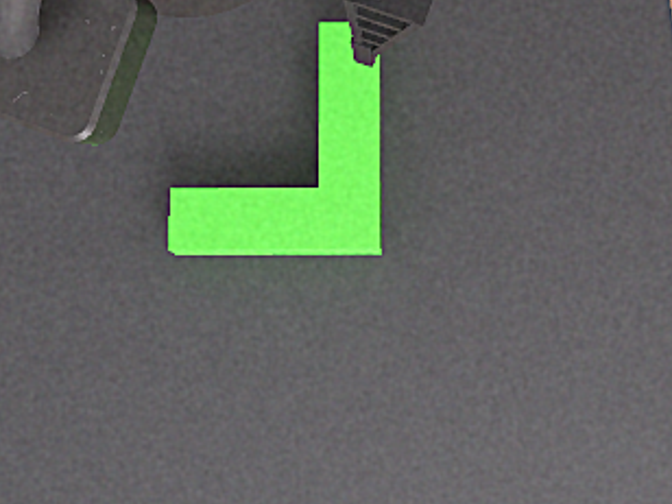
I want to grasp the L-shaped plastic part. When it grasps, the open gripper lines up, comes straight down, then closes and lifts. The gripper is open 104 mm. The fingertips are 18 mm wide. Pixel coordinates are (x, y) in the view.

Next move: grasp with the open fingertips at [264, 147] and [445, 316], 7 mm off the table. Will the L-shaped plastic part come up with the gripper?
Yes.
